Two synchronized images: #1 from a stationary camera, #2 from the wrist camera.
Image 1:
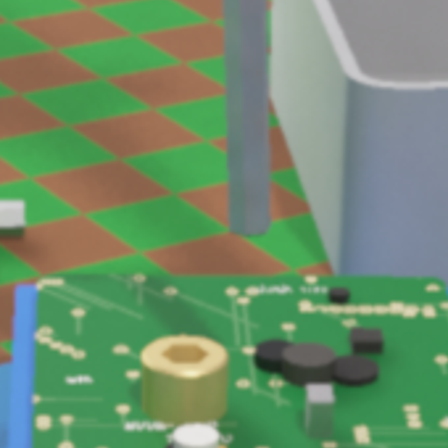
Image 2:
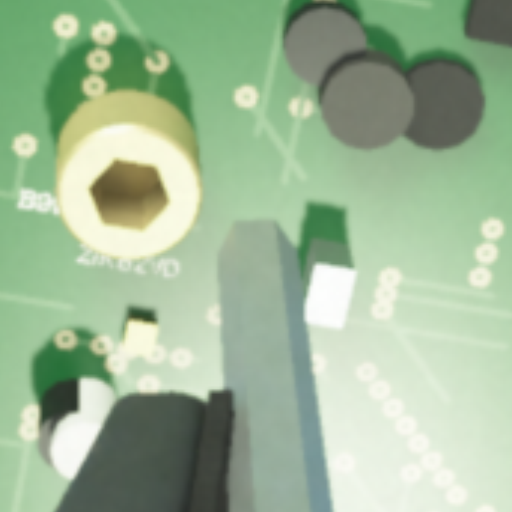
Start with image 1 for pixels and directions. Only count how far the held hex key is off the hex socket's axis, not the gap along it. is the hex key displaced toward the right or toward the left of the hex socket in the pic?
toward the right
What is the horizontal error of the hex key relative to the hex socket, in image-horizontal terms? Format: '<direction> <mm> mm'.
right 8.7 mm
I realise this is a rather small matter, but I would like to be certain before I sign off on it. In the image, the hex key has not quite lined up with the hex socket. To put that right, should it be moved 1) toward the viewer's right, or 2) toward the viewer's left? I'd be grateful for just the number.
2
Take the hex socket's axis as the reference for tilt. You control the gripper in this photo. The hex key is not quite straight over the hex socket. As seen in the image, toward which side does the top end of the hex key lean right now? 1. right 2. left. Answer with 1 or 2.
2
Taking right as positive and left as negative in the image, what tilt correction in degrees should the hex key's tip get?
-2°
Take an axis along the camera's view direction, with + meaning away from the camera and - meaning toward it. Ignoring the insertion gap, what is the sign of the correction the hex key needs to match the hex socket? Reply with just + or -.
-
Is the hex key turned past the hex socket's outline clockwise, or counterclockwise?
counterclockwise
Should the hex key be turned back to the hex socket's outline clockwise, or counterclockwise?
clockwise
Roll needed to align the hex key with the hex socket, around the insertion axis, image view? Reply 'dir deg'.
cw 15
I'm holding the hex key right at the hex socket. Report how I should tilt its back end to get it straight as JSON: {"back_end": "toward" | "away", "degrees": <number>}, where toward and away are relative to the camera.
{"back_end": "toward", "degrees": 5}
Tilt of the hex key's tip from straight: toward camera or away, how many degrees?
Toward, 5°
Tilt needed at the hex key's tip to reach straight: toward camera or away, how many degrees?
Away, 5°
